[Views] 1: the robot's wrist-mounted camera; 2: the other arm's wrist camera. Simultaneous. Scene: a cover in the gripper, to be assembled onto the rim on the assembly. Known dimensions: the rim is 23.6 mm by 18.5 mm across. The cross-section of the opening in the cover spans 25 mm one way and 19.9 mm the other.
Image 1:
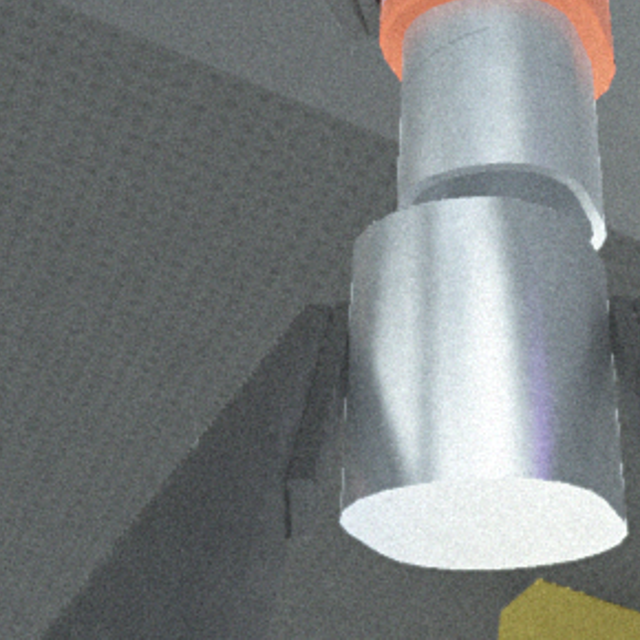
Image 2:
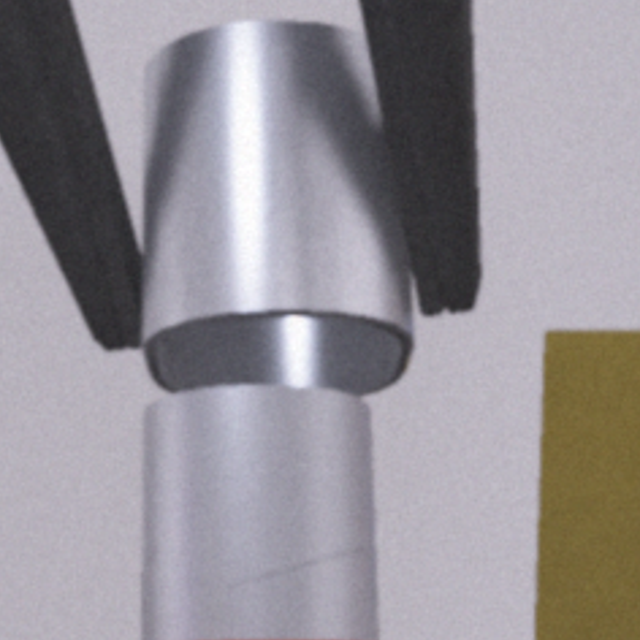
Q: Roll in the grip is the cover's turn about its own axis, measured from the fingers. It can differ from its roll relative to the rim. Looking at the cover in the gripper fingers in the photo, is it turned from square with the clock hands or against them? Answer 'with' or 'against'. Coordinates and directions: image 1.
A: against
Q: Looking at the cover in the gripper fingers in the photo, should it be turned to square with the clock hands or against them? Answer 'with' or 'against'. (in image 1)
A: with
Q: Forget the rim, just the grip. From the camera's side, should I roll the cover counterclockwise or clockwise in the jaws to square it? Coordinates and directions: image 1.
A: clockwise
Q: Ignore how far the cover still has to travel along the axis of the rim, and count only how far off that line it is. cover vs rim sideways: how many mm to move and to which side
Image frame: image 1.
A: 2 mm, right
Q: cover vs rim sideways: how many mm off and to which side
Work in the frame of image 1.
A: 2 mm, left
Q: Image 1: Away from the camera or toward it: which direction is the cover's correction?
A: Away from the camera.
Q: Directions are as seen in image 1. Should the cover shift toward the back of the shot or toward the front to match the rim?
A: Toward the back
